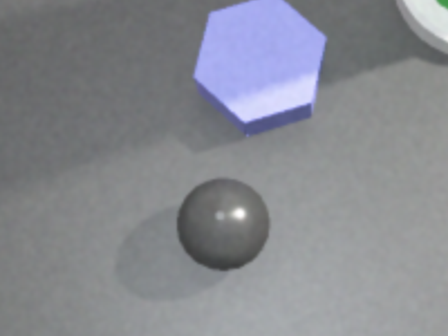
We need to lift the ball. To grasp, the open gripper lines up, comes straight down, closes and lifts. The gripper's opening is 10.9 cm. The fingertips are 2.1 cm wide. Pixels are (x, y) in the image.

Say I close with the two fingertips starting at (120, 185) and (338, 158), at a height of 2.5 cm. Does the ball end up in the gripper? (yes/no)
no
